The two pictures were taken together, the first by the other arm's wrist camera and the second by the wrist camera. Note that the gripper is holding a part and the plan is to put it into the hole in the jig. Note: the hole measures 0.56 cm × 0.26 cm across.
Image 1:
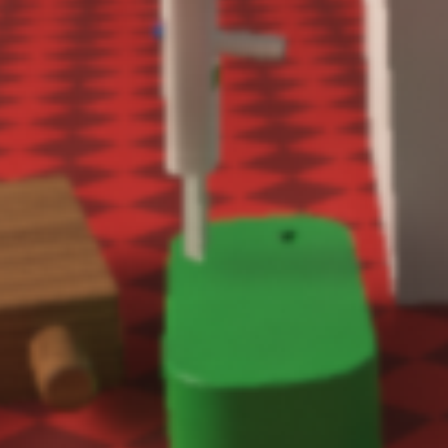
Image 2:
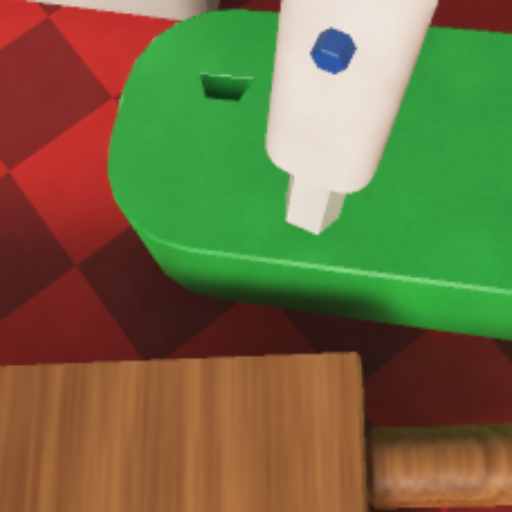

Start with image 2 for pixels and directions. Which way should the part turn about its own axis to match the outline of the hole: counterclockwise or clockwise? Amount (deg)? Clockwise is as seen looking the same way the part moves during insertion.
Counterclockwise, 14 degrees
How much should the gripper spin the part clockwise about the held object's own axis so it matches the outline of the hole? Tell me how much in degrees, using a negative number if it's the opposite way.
-14
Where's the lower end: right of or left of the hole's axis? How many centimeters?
Right, 0.42 cm
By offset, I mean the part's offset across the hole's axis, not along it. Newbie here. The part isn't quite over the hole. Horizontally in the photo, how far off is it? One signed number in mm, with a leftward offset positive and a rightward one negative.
-4.2 mm
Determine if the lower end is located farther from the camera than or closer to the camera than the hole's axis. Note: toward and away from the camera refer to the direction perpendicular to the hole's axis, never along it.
Closer
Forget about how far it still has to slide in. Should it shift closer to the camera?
No
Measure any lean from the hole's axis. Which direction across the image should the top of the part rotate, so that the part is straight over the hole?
Left
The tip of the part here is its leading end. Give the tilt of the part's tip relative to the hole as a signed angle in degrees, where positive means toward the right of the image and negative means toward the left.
-10°
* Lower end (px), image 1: (196, 251)
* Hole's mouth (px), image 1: (288, 235)
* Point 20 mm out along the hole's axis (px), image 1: (281, 107)
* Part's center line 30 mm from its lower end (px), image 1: (192, 59)
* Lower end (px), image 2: (307, 217)
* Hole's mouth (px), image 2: (224, 87)
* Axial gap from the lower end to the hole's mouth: 0.22 cm
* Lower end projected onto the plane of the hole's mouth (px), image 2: (309, 226)
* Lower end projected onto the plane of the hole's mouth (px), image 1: (197, 265)
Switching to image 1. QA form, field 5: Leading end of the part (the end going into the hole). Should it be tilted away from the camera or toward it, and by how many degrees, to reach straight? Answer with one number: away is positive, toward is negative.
-10°
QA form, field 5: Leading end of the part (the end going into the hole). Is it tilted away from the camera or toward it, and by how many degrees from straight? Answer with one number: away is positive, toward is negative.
10°
